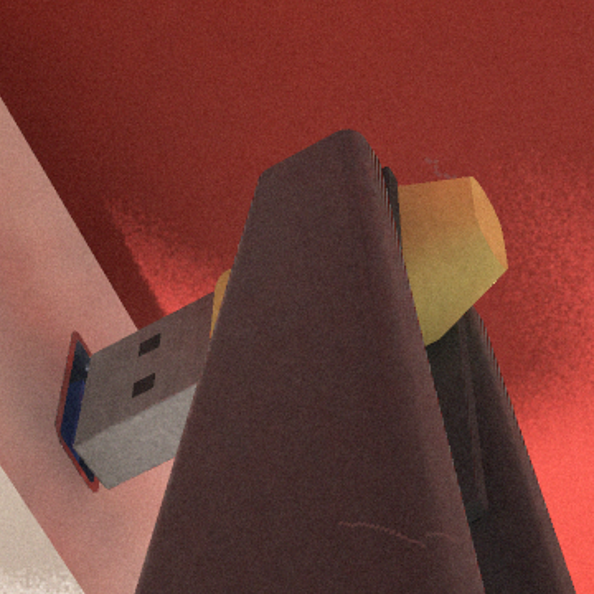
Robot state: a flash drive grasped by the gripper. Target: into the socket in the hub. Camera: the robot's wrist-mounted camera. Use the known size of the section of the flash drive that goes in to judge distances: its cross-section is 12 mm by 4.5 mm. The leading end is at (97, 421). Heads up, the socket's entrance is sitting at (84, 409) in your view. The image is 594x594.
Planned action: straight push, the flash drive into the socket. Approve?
Not yet. Swing the flash drive's rear end 6° down in the image and 3° away from the camera, pivoting on its leading end. Move the flash drive 1.2 mm up in the image and 2.8 mm away from the camera. Then push it straight in.

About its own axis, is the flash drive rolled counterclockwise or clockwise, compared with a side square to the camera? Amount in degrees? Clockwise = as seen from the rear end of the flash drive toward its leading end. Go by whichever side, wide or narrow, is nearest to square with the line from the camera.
Counterclockwise, 27°
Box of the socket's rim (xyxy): [58, 337, 107, 486]
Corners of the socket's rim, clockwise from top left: (76, 337), (107, 387), (92, 486), (58, 433)
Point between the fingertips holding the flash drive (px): (373, 246)
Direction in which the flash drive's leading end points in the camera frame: [-0.86, 0.45, 0.25]
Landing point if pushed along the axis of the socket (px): (77, 429)
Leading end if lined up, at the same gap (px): (104, 402)
